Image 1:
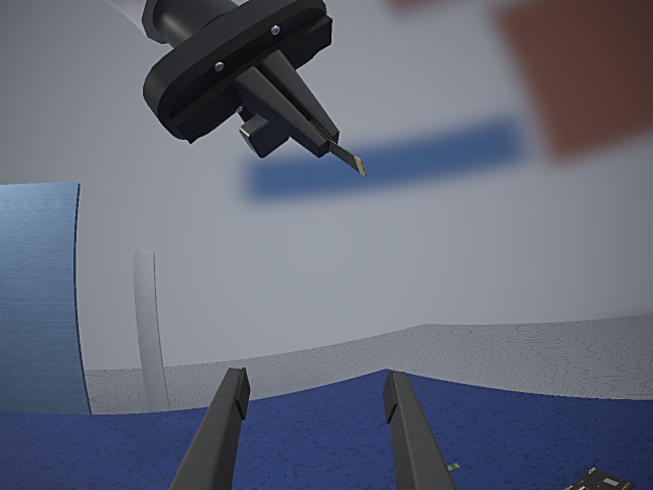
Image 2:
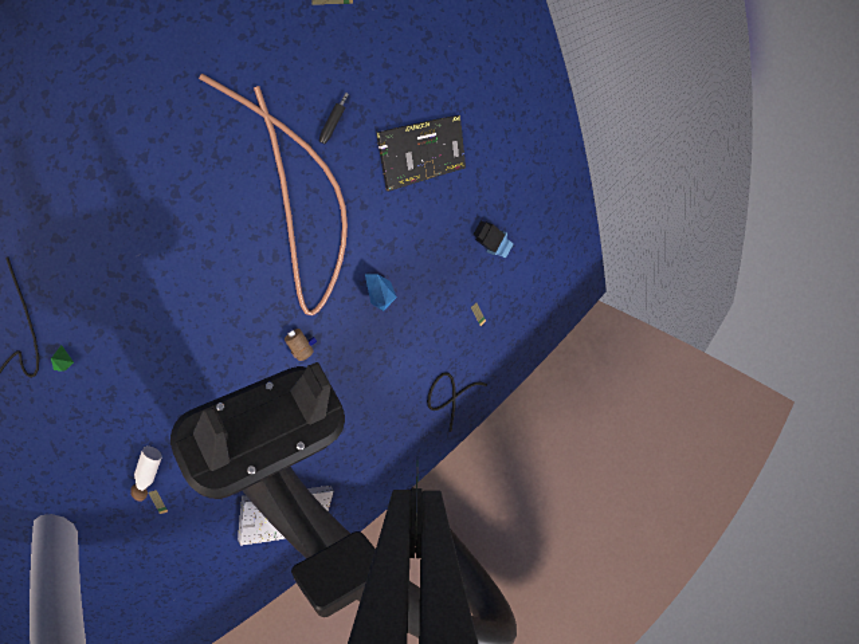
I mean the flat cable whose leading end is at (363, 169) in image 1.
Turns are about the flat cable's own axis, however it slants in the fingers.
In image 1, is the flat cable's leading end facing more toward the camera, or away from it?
Toward
